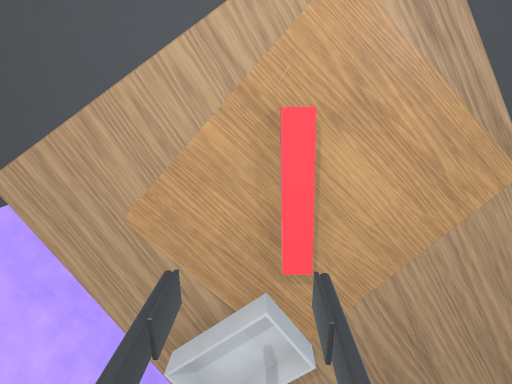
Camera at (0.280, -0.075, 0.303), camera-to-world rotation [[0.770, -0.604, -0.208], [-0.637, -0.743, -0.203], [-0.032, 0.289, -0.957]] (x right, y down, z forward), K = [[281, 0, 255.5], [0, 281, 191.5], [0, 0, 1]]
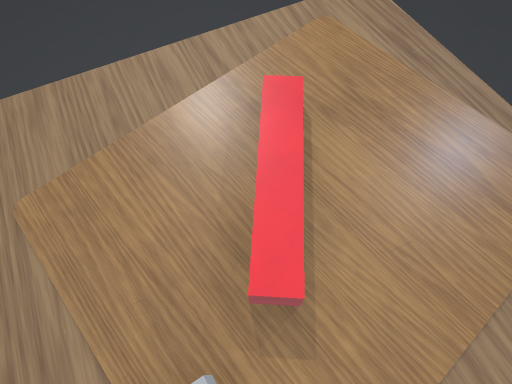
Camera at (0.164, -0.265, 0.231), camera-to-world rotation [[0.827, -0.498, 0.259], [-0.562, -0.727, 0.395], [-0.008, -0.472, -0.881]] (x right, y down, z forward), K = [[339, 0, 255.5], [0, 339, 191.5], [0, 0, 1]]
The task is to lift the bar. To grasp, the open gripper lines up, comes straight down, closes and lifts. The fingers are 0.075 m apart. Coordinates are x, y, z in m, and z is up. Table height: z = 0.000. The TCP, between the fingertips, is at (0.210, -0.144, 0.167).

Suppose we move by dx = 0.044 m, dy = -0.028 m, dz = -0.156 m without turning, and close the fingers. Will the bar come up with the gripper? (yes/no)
yes

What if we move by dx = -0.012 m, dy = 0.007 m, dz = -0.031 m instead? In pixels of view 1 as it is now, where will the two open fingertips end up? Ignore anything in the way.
(173, 261) and (284, 263)

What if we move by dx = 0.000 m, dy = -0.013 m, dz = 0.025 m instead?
(184, 334) and (336, 338)

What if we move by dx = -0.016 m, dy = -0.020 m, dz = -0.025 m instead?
(194, 295) and (305, 298)

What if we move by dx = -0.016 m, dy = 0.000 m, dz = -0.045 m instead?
(182, 260) and (284, 262)

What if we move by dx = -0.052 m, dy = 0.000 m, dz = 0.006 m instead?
(114, 339) and (242, 342)

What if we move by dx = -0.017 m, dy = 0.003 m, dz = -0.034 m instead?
(173, 266) and (281, 268)

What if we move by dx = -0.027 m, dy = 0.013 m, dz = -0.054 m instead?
(163, 250) and (261, 252)

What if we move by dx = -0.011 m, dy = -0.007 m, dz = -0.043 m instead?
(193, 265) and (296, 266)
